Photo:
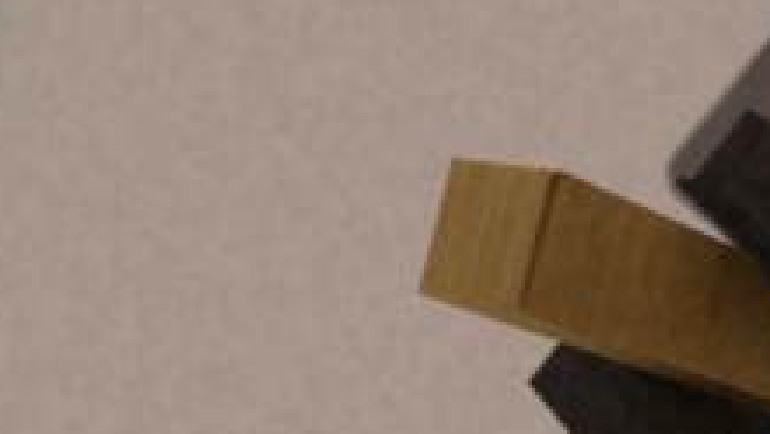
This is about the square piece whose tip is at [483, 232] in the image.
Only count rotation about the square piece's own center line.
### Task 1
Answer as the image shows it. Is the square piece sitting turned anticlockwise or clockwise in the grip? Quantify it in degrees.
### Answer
30.8° anticlockwise
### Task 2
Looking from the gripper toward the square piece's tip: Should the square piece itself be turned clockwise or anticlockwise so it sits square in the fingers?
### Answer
anticlockwise
